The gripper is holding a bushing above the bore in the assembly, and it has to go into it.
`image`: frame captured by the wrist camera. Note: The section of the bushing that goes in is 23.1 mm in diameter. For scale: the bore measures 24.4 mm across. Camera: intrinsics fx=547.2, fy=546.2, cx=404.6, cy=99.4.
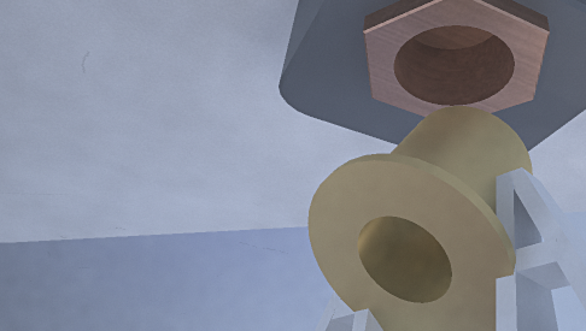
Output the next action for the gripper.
Swing the bushing's rear end 20 degrees right and 28 degrees away from the camera, pivoting on its leading end. Shift the bushing 2 mm left and 1 mm toward the camera. Then guide it straight in.
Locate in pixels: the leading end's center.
(468, 164)
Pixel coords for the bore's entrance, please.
(453, 68)
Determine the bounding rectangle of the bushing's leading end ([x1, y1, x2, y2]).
[409, 106, 532, 219]
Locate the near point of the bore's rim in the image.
(451, 25)
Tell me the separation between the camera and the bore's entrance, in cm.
11.1 cm
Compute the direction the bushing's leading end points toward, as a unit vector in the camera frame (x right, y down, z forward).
[0.42, -0.38, 0.82]
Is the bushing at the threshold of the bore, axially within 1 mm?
No
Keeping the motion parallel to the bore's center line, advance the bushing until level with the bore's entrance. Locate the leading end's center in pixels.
(464, 72)
